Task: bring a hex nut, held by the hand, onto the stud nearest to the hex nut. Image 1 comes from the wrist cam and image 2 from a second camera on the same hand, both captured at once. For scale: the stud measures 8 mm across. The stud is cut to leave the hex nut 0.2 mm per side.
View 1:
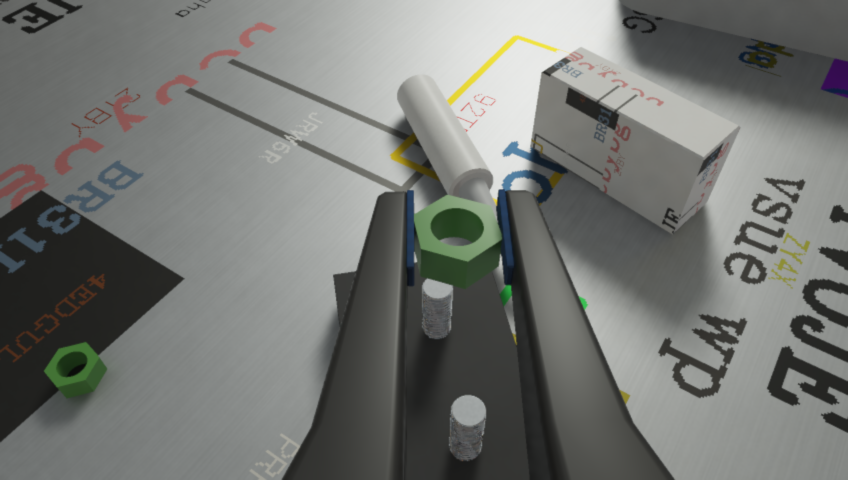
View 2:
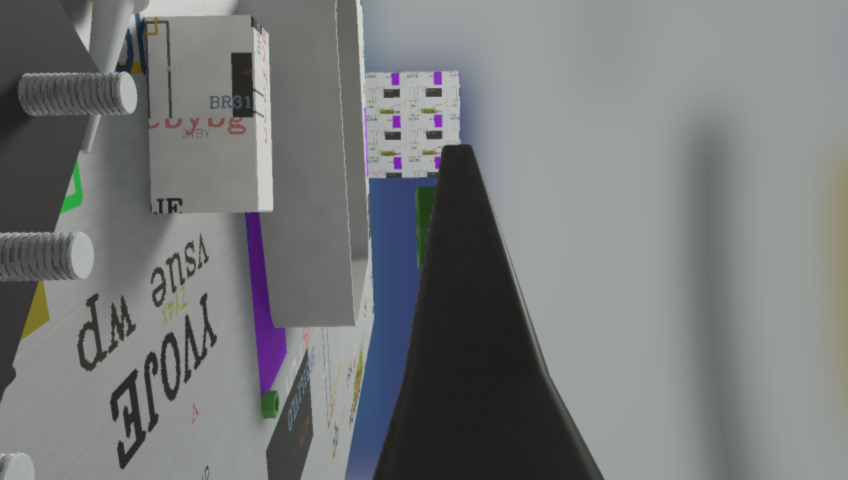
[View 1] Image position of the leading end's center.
[455, 255]
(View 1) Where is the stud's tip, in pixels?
[468, 410]
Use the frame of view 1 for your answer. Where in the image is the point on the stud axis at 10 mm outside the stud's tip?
[471, 388]
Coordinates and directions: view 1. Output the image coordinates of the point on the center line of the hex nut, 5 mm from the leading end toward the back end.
[456, 234]
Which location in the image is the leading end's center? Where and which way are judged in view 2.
[417, 230]
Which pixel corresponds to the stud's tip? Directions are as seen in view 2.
[82, 255]
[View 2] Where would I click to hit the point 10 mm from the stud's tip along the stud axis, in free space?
[144, 254]
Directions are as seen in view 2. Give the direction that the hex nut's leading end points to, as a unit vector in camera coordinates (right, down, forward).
[-1.00, 0.04, -0.04]
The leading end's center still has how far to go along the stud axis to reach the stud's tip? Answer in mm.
54.1 mm
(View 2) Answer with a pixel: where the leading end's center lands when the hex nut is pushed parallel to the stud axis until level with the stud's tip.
[71, 235]
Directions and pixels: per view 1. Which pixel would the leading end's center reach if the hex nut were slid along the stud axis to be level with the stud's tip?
[447, 410]
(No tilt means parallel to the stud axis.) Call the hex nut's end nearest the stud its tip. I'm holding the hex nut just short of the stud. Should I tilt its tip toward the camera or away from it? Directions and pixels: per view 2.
Away from the camera.
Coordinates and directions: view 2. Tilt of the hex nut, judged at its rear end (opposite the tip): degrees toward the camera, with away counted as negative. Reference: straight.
-2.3°
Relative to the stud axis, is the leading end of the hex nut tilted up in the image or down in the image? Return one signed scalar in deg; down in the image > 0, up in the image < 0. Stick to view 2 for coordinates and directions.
1.1
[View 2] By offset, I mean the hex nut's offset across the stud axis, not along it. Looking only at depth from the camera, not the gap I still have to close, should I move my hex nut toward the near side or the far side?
Toward the far side.
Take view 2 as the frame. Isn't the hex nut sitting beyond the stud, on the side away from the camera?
No
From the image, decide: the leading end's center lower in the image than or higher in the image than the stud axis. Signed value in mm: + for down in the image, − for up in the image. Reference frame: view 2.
-3.2
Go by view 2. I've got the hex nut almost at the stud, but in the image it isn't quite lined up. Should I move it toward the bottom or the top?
bottom
